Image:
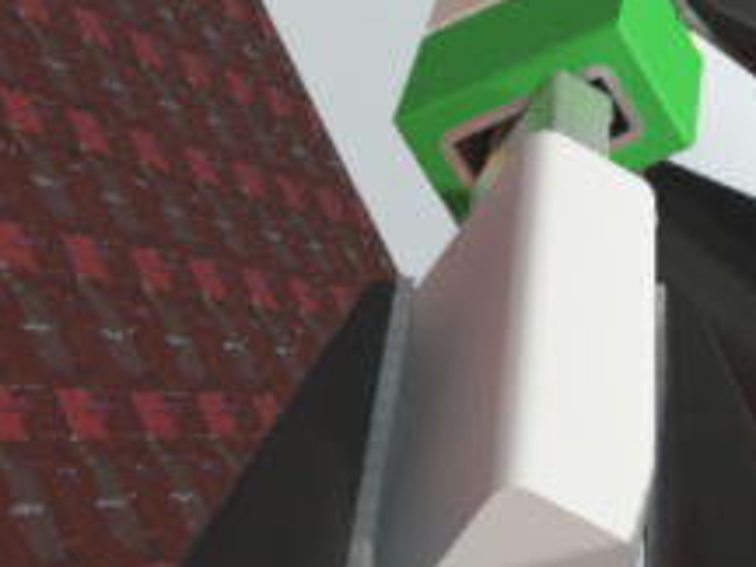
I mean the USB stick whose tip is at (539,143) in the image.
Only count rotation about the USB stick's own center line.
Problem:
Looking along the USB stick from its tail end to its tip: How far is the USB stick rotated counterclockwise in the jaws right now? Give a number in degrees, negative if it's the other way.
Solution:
-31

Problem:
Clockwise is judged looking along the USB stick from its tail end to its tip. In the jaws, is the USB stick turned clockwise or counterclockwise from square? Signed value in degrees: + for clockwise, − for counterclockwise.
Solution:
31

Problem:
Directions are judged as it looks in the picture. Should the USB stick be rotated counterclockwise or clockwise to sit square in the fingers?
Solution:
counterclockwise

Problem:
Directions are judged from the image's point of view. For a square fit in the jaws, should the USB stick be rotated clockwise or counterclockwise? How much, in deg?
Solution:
counterclockwise, 31°
